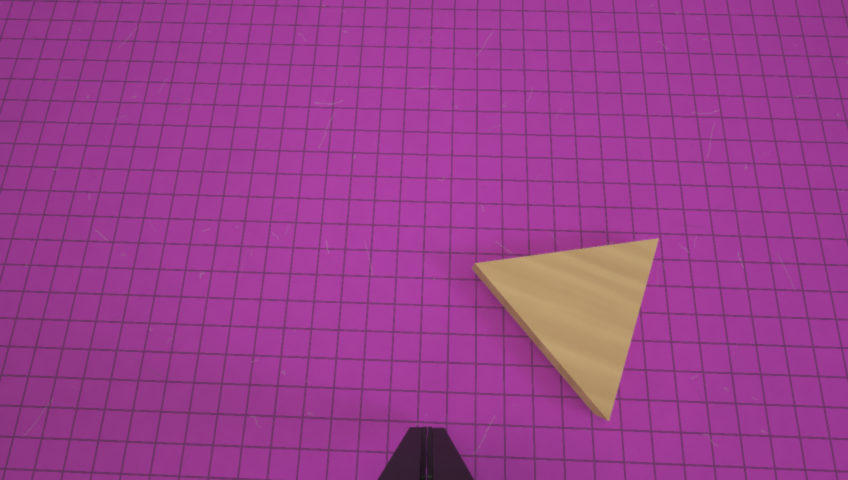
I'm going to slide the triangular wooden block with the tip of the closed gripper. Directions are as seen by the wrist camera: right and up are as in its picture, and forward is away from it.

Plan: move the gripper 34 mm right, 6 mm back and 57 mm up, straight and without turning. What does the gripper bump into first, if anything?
Nothing

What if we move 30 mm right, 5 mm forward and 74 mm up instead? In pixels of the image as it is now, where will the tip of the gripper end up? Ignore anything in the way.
[501, 243]

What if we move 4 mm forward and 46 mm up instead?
[426, 314]
